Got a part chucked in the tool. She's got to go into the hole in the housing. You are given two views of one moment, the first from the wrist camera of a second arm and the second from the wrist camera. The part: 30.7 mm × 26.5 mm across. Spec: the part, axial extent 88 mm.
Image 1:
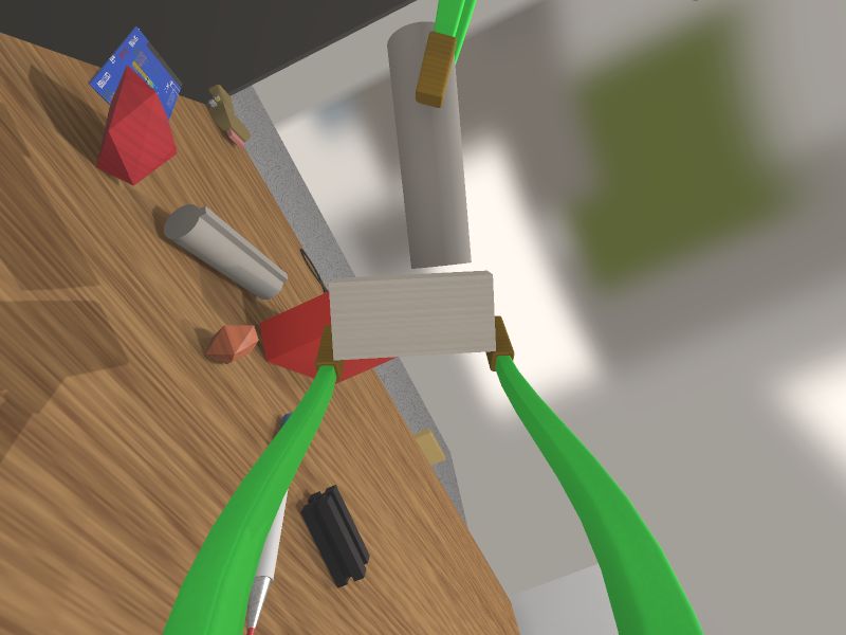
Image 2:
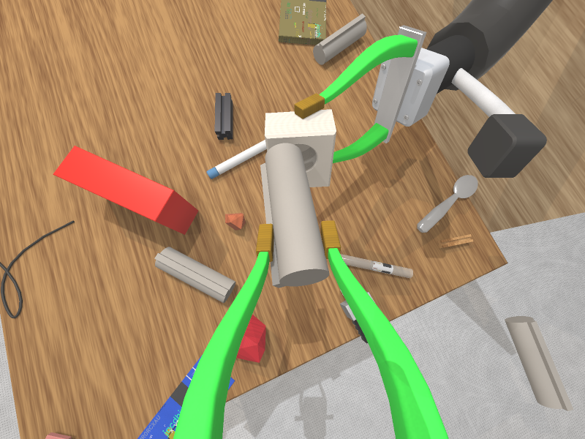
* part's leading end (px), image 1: [441, 265]
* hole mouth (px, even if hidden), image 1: [424, 278]
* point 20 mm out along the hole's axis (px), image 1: [422, 228]
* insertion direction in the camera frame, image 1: [0.05, 1.00, 0.05]
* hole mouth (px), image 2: [298, 159]
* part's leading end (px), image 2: [283, 157]
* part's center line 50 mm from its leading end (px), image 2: [293, 217]
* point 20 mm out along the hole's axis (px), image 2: [300, 179]
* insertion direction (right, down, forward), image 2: [-0.03, -0.83, 0.56]
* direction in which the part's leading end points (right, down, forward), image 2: [-0.14, -0.85, 0.51]
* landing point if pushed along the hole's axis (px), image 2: [283, 152]
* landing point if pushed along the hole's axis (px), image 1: [441, 278]
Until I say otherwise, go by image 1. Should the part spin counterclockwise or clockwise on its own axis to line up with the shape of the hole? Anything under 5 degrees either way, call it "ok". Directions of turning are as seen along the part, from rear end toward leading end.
clockwise
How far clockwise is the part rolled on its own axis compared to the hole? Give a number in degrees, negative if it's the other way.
-25
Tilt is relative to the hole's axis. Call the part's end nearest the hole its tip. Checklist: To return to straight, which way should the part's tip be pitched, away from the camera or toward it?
The tip should be pitched 6° toward the camera.
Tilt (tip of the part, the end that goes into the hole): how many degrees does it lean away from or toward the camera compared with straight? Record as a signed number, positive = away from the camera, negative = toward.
6°
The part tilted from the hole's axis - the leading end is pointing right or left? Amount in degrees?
right, 3 degrees
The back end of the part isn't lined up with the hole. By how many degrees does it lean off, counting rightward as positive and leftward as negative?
-3°
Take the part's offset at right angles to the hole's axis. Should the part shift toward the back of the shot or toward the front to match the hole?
Toward the front
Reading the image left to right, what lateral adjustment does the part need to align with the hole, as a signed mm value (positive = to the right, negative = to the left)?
-7.2 mm
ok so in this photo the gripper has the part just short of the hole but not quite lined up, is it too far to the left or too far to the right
too far to the right
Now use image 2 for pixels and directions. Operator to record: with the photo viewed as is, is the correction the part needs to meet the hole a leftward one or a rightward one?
Rightward
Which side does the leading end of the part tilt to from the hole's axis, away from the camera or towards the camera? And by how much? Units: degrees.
towards, 3 degrees
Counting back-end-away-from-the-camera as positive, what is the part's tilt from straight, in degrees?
3 degrees
